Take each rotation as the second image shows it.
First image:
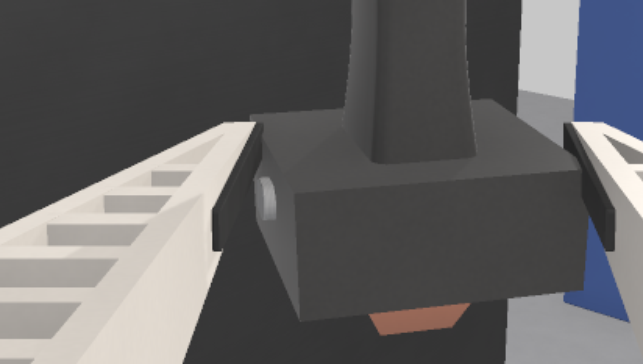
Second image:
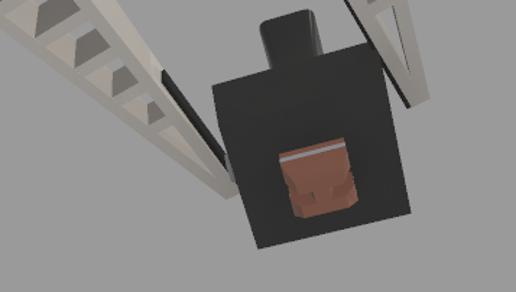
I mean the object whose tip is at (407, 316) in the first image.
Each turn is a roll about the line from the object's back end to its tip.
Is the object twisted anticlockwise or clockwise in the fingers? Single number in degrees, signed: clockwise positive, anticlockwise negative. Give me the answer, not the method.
15.3
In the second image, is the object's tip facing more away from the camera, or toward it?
toward
